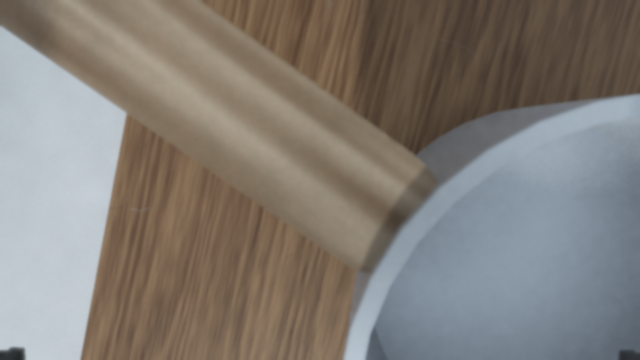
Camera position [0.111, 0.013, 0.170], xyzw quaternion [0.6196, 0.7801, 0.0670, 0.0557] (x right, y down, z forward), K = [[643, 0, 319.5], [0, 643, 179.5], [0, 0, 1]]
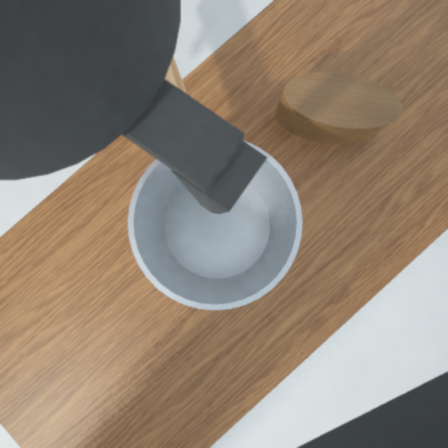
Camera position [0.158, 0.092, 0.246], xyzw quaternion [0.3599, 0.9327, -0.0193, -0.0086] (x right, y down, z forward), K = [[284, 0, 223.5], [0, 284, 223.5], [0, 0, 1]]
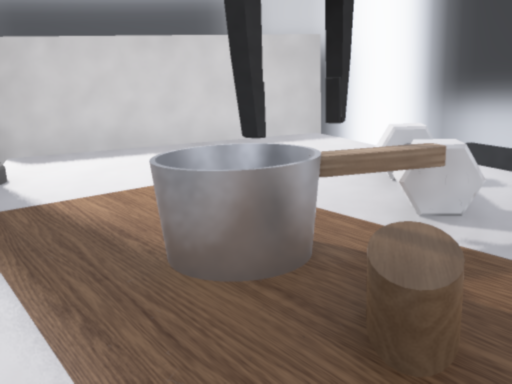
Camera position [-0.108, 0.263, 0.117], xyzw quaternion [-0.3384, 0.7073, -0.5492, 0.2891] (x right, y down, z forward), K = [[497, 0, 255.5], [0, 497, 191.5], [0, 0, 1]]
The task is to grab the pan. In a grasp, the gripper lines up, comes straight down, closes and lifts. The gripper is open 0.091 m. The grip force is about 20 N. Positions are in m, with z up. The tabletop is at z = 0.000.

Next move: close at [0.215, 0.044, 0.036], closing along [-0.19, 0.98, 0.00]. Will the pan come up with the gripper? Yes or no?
No
